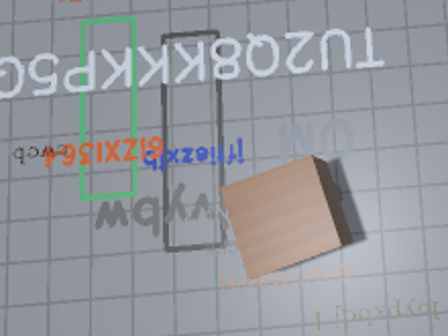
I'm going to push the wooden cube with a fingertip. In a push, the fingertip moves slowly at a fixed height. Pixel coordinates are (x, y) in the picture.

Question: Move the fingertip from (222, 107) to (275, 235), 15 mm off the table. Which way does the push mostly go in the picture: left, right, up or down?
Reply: down

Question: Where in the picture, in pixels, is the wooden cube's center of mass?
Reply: (290, 216)

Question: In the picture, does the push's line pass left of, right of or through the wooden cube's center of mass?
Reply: Left of it

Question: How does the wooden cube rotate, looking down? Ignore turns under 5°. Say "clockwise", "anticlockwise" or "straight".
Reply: anticlockwise
